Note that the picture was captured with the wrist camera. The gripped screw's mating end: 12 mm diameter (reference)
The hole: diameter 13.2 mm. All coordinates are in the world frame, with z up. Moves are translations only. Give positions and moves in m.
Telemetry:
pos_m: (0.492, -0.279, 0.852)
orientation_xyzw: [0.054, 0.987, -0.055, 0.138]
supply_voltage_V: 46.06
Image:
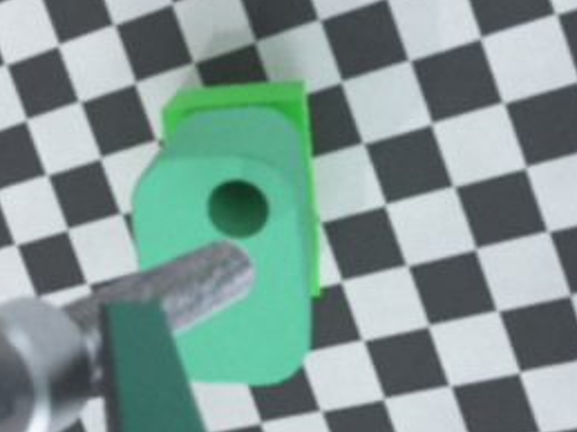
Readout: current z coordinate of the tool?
0.852
